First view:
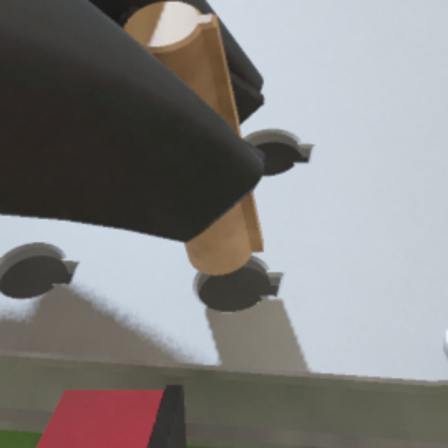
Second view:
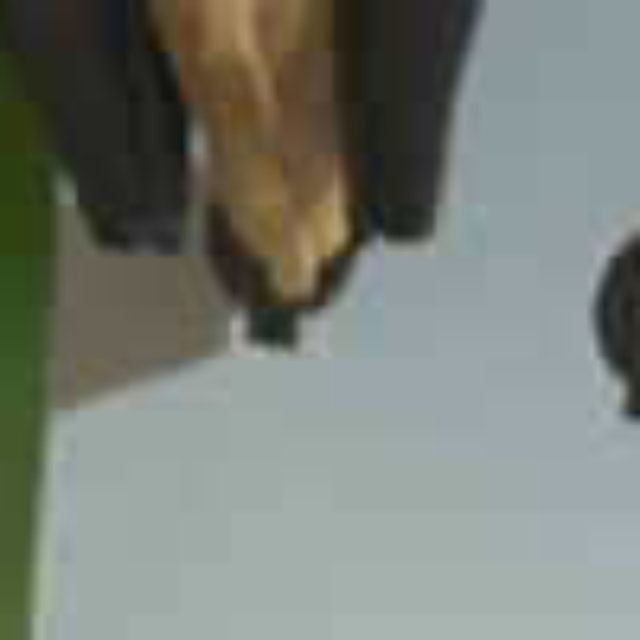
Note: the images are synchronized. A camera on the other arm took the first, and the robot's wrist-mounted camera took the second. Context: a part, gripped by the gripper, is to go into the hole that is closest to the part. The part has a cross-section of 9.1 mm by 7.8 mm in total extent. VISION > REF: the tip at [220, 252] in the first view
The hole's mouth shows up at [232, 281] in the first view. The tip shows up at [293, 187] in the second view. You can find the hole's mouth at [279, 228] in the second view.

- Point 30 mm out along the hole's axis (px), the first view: [188, 78]
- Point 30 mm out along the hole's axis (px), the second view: [229, 2]
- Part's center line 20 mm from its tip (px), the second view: [253, 27]
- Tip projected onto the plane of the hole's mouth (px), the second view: [297, 210]
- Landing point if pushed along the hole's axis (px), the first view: [226, 275]

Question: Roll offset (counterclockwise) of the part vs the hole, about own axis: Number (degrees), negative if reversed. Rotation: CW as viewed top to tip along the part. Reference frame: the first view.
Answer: +11

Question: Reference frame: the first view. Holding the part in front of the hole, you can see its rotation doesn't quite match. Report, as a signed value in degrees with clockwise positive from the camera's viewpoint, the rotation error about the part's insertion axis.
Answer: -11 degrees

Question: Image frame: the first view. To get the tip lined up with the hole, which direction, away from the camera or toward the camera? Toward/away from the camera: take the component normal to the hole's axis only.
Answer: Toward

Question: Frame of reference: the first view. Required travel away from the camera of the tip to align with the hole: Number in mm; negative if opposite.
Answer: -1.3

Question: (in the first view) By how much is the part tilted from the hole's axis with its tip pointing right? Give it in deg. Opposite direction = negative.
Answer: +1

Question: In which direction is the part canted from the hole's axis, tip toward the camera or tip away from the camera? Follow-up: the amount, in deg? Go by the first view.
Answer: Away, 1°

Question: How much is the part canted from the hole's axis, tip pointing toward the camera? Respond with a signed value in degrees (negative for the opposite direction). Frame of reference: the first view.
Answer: -1

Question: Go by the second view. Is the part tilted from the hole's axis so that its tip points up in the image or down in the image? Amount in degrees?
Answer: Down, 1°
